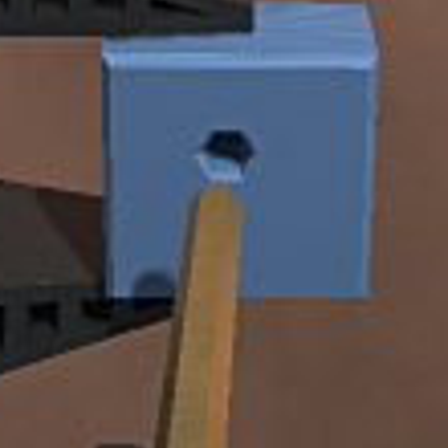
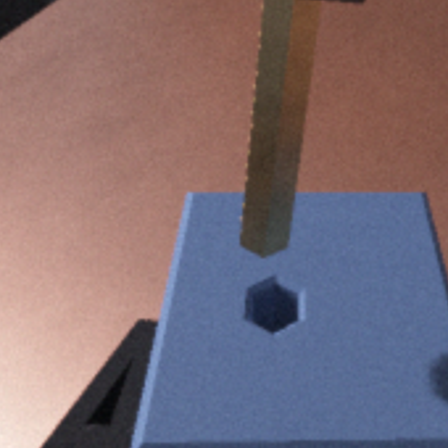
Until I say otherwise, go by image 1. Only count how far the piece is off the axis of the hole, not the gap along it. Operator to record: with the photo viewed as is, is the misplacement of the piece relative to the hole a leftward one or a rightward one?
Leftward
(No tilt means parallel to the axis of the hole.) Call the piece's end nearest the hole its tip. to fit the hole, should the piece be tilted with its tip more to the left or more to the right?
left
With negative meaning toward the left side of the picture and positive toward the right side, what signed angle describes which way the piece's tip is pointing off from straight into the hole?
+2°
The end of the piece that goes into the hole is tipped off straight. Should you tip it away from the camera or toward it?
away
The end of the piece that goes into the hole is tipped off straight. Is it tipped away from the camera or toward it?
toward
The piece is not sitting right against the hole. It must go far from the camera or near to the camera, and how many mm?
Far from the camera, by 1.3 mm.
